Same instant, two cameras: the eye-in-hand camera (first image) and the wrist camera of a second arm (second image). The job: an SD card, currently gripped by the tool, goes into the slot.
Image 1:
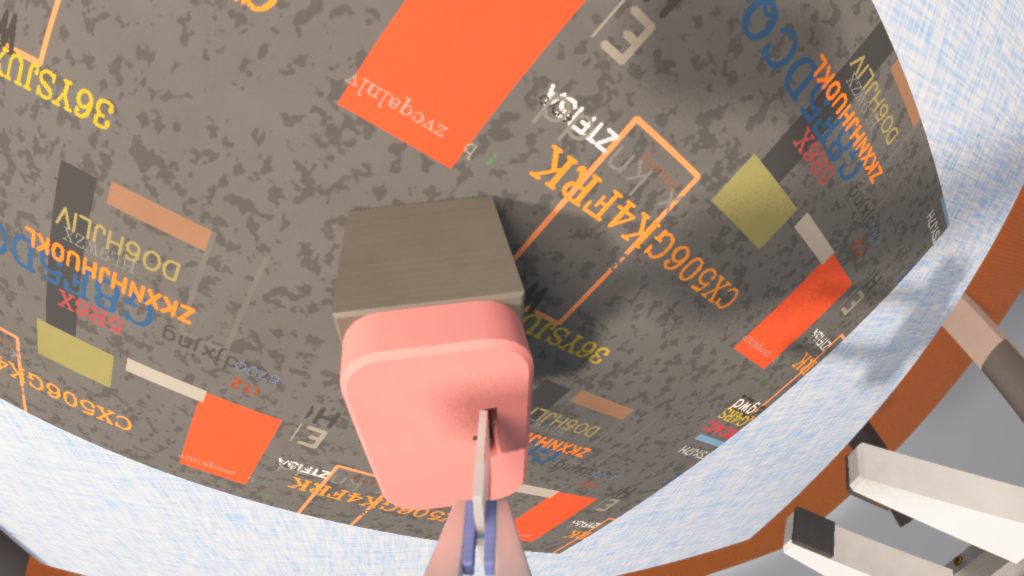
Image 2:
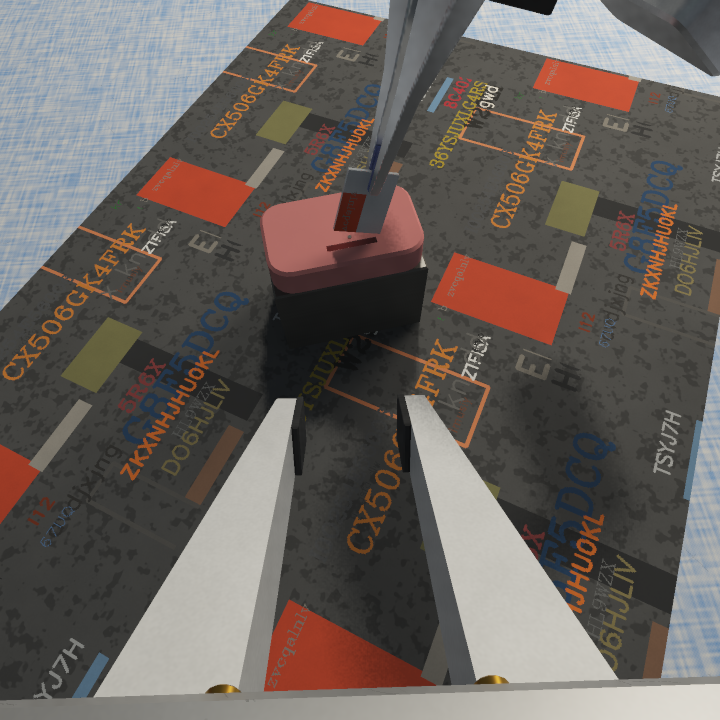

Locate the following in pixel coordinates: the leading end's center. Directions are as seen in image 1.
(485, 446)
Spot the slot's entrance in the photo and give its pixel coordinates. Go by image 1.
(492, 435)
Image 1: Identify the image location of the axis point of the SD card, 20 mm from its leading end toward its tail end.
(482, 497)
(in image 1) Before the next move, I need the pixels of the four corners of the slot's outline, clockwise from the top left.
(485, 409), (497, 407), (498, 457), (487, 458)
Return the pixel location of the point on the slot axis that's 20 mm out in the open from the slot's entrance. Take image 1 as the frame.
(505, 496)
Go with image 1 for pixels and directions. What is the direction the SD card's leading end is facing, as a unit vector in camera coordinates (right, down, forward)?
[-0.01, -0.35, 0.94]
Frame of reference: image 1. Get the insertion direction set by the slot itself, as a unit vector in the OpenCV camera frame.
[-0.19, -0.61, 0.77]
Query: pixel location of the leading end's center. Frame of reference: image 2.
(356, 231)
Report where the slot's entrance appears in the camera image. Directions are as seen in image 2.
(351, 244)
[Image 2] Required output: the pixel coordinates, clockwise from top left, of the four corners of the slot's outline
(326, 246), (375, 236), (377, 241), (327, 251)
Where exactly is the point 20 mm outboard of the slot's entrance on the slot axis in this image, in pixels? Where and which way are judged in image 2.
(350, 215)
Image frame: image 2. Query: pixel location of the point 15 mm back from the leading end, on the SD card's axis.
(364, 204)
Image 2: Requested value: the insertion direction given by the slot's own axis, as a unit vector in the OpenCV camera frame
[0.03, 0.46, 0.89]
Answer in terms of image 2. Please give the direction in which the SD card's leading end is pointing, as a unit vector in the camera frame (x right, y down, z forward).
[-0.24, 0.65, 0.72]
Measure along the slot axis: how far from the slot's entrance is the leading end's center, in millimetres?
5.5 mm
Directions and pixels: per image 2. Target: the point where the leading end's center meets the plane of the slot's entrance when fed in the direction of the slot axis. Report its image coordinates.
(357, 239)
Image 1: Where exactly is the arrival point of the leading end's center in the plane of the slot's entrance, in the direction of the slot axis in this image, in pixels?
(482, 429)
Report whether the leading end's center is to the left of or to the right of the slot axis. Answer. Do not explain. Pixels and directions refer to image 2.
Right
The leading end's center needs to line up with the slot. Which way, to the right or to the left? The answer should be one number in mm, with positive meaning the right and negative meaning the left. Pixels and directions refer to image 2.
-2.8
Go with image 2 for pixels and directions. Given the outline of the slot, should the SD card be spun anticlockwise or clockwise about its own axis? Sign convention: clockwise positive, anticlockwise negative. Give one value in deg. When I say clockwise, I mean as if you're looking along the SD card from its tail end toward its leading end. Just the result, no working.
0
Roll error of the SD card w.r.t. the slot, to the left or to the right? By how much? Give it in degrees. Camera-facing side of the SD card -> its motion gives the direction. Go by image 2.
0°
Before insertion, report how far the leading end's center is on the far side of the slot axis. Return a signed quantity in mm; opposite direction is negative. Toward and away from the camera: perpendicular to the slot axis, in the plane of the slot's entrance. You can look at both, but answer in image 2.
+3.2
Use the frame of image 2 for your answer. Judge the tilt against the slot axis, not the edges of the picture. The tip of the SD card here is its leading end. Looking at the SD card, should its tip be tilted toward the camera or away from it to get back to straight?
away
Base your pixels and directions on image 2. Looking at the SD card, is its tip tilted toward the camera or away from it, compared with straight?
toward
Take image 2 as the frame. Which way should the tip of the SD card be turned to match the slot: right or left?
Right
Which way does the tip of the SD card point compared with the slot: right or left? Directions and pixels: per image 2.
Left
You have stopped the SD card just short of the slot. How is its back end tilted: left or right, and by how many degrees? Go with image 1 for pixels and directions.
Left, 9°
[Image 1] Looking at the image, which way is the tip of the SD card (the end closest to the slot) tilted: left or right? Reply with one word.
right
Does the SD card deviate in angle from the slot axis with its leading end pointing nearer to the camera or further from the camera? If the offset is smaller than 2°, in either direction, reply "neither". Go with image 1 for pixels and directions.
Further
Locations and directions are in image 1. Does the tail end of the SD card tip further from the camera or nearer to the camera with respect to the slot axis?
Nearer
